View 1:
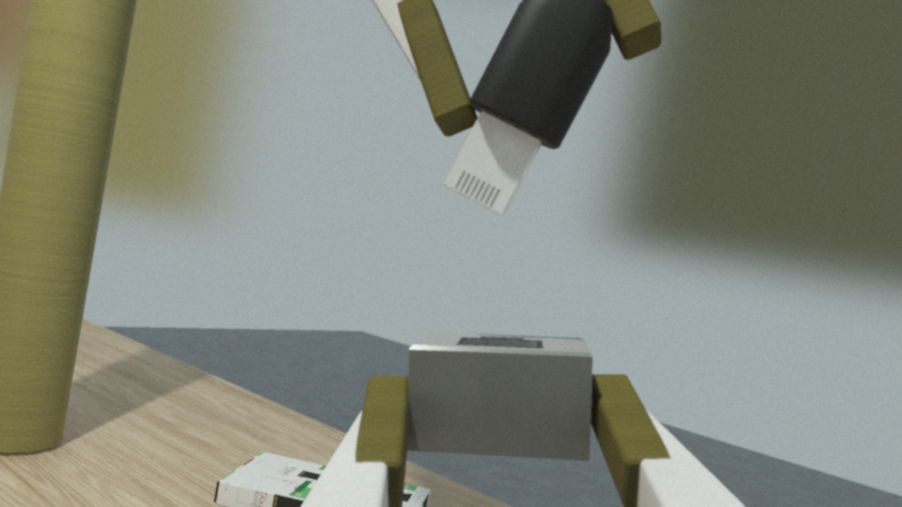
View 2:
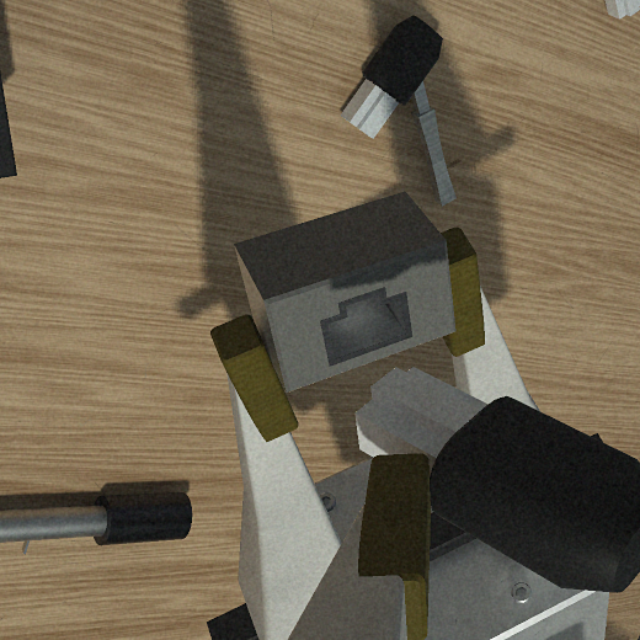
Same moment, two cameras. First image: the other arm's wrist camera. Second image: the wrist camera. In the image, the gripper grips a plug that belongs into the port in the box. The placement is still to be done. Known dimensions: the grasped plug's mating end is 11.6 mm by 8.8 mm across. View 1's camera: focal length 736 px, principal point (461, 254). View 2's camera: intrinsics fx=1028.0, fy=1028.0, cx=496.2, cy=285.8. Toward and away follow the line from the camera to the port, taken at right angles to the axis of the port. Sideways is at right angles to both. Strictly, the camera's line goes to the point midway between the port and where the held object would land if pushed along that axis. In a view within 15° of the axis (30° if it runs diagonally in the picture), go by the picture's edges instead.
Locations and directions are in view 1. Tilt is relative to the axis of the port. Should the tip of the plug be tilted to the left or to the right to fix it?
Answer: The tip should be tilted to the right.

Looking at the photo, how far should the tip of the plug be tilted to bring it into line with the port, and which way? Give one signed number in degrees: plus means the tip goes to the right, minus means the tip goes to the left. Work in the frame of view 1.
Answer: 26°

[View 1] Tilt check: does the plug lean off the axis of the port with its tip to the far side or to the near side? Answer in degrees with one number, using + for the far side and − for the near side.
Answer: 2

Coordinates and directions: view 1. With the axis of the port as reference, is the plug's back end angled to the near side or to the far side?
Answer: near side

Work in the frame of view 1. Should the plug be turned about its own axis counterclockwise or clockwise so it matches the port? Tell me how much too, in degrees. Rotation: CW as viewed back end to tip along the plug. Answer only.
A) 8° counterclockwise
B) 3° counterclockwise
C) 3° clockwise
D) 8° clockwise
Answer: B

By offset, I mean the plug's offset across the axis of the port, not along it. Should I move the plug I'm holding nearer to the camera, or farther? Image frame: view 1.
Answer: I should move it nearer.

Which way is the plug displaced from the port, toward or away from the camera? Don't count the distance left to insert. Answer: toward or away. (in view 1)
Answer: away
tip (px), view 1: (473, 201)
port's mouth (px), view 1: (500, 342)
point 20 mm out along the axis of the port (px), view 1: (504, 226)
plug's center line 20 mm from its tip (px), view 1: (525, 102)
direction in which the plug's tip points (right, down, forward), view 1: [-0.46, 0.88, 0.07]
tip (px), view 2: (385, 406)
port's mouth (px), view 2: (367, 328)
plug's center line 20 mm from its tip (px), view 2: (502, 469)
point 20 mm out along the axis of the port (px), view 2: (416, 405)
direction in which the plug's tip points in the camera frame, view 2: [-0.80, -0.34, 0.50]
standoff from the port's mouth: 24.6 mm
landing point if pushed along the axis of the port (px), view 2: (326, 309)
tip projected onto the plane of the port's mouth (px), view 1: (469, 336)

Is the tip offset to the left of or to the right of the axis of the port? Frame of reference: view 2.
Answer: left

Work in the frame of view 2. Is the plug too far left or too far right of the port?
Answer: left
